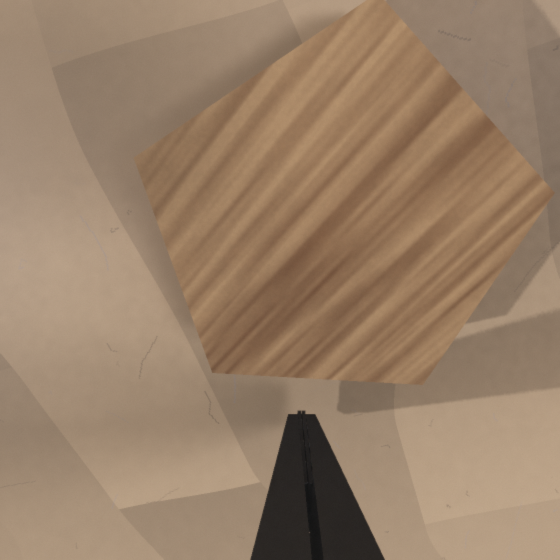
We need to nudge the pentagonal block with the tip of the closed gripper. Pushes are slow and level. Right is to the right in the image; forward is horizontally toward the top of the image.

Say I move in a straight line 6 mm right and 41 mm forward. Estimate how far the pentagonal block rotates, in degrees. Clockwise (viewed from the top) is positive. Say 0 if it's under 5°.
0

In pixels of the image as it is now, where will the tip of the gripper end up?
(325, 305)
